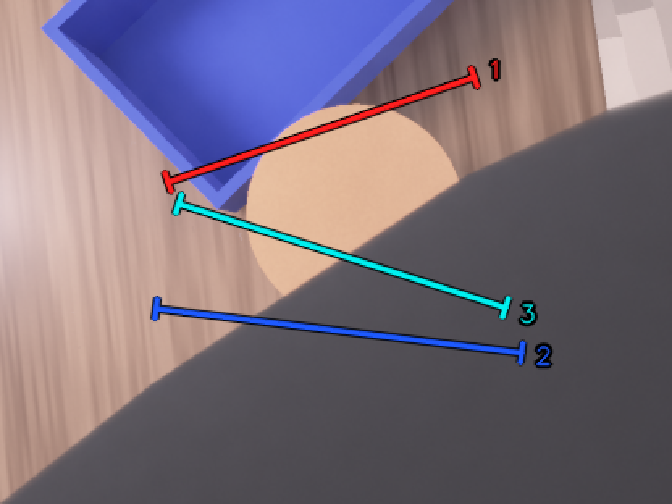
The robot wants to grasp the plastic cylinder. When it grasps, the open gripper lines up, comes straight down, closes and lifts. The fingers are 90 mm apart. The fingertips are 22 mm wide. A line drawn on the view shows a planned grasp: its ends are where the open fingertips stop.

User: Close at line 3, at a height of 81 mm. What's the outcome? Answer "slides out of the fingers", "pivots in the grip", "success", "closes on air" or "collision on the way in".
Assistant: success
